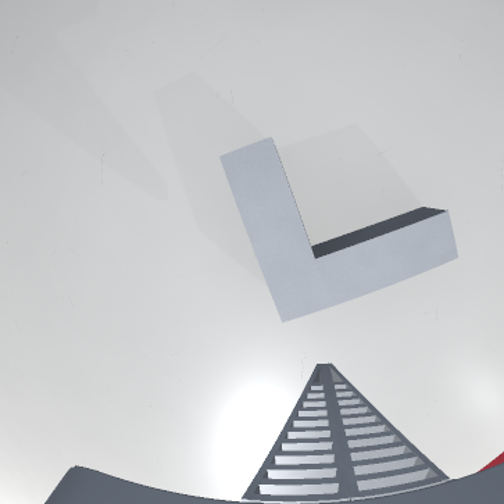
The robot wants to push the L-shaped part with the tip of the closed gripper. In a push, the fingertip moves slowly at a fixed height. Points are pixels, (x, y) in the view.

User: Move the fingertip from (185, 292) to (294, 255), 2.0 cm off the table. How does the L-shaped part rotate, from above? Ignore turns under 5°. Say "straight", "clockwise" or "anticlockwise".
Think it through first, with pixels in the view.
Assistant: In the view, it goes mostly right.
The center of mass is at (327, 239).
The push's line passes through the center of mass.
Pushing right, through the center of mass, slides it with almost no turn.
Answer: straight
